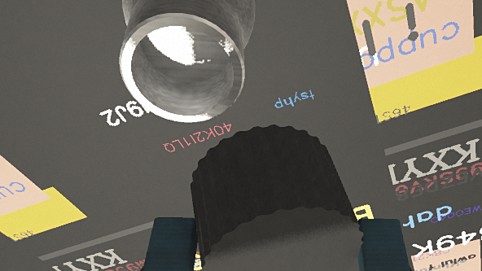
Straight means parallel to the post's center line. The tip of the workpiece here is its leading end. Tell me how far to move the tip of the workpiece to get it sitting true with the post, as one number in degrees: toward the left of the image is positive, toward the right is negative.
-9°
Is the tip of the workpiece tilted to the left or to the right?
The tip is tilted to the left.
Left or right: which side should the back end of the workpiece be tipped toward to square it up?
Left
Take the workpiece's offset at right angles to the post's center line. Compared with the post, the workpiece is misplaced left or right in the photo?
Right
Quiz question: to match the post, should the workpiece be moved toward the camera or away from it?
Toward it
